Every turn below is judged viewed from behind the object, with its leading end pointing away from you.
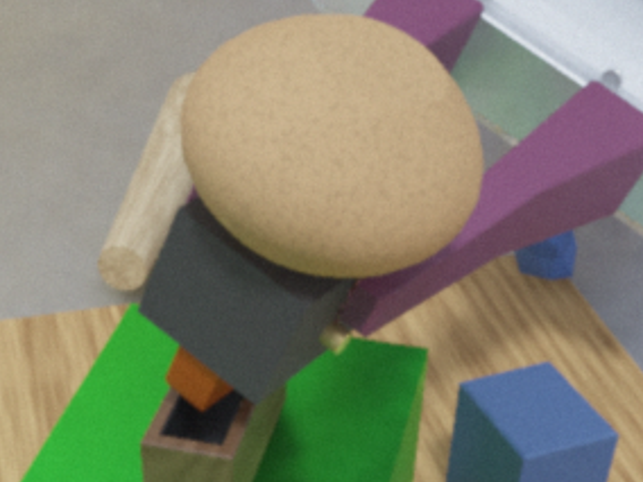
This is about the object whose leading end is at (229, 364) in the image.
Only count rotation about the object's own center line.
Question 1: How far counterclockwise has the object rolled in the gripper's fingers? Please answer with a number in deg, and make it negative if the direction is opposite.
-2

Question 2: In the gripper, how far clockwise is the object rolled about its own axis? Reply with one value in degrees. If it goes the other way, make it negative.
2
